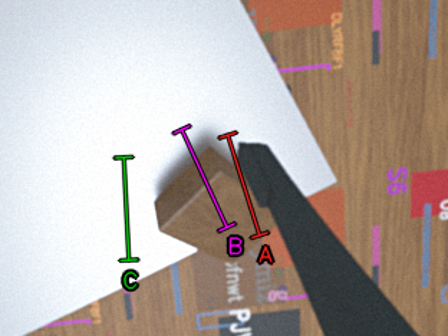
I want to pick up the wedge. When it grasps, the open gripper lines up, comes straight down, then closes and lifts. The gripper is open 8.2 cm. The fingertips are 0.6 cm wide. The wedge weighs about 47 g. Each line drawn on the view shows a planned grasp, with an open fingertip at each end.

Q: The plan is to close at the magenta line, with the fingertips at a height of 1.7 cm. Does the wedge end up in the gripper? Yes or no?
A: No
